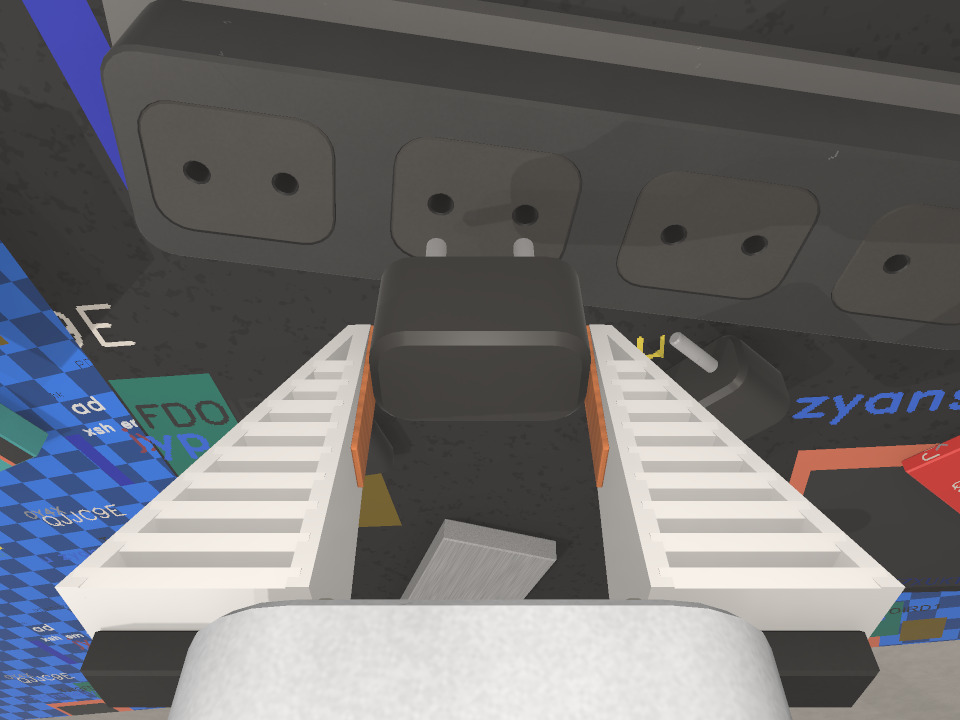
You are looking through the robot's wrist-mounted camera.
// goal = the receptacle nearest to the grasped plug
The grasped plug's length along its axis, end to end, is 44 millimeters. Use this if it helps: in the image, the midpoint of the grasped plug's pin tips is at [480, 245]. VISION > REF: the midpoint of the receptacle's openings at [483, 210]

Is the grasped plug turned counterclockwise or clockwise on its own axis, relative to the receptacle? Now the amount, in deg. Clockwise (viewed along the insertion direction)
Counterclockwise, 8°
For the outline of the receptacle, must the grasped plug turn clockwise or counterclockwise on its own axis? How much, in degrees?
Clockwise, 8°
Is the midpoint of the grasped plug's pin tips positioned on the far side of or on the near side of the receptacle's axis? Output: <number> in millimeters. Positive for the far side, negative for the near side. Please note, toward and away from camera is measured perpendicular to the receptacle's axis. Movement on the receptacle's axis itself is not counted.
3.8
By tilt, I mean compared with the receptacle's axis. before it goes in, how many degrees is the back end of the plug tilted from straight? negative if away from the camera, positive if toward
+4°
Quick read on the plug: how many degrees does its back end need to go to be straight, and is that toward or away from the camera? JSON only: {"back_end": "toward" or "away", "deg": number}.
{"back_end": "away", "deg": 4}
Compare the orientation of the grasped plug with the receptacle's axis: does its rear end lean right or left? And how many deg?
Right, 2°
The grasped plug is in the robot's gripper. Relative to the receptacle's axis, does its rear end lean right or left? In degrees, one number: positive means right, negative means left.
2
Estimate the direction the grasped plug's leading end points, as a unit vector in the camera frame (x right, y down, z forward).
[0.00, -0.68, 0.73]
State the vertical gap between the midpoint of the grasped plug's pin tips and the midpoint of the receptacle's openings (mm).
7.7 mm
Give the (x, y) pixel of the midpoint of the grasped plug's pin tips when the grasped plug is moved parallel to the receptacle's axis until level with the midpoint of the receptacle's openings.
[481, 223]
